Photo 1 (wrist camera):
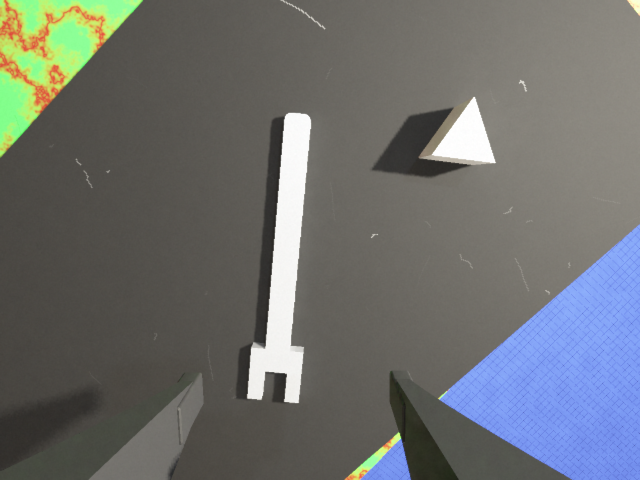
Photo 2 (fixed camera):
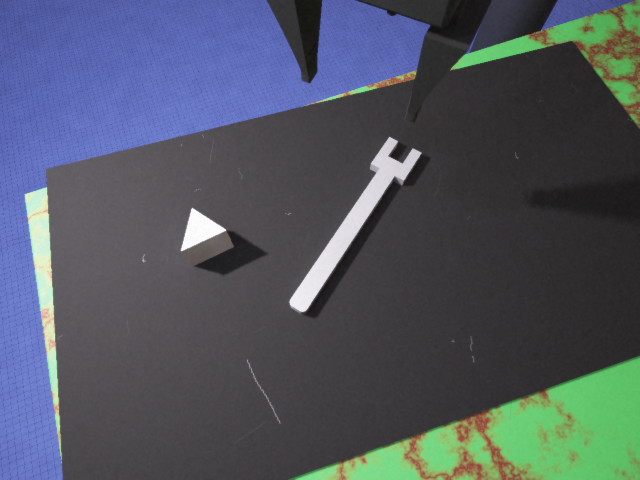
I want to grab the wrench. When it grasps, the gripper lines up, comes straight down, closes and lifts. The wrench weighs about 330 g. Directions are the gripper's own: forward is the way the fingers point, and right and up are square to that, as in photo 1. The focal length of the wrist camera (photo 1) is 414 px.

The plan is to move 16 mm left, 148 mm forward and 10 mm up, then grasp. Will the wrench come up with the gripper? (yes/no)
yes

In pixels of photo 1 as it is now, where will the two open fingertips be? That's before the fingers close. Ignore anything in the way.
(238, 273) and (334, 272)

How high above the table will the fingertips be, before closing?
7 mm
